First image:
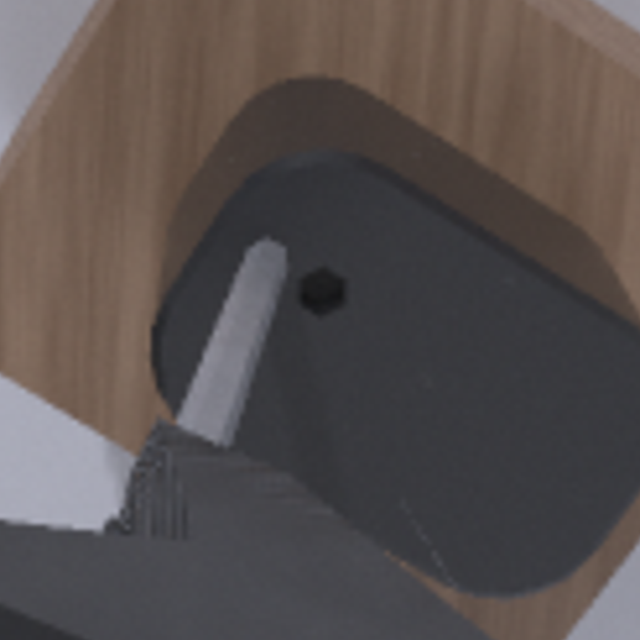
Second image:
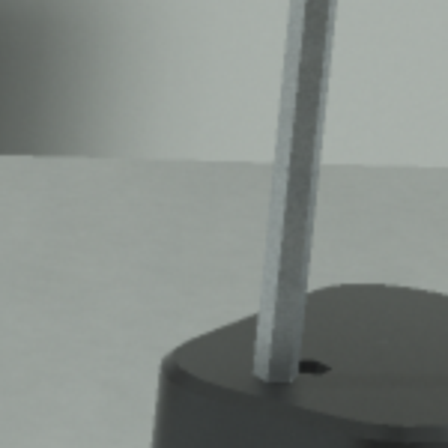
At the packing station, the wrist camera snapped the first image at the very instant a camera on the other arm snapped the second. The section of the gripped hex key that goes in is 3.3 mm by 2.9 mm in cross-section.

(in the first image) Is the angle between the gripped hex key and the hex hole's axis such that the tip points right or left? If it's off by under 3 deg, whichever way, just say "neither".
Right
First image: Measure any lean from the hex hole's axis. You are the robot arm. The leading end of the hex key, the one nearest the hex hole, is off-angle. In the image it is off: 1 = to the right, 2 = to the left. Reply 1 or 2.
1
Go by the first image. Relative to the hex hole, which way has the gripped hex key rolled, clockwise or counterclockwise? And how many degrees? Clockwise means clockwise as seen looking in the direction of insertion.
Unclear from this view: somewhere between 5.0 deg clockwise and 23.0 deg counterclockwise. A closer look or another angle would help.
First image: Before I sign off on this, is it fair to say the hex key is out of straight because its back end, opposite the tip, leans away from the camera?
No
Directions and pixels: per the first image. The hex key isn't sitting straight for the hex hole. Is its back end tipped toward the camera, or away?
Toward
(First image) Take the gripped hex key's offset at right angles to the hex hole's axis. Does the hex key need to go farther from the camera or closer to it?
Farther from the camera, by 3 mm.
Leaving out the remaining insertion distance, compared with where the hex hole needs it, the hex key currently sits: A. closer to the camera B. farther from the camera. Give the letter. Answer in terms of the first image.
A
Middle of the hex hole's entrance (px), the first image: [322, 292]
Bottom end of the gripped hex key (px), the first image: [268, 258]
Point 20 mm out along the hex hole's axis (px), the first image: [331, 382]
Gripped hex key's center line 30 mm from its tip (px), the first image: [221, 384]
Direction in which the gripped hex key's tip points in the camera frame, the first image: [0.13, -0.20, 0.97]
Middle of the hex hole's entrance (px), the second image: [305, 366]
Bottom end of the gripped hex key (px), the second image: [275, 376]
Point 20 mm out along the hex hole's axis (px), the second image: [337, 103]
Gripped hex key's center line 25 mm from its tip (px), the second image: [309, 40]
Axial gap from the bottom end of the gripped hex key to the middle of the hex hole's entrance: 0 mm
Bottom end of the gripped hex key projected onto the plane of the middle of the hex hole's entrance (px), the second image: [274, 380]
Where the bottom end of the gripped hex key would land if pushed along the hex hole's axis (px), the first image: [268, 257]
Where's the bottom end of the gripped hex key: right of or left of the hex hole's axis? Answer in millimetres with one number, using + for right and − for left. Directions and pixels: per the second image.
-2
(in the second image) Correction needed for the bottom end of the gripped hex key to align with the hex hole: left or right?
Right
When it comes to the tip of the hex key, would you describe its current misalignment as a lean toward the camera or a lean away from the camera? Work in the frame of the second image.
Away
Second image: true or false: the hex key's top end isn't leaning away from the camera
true
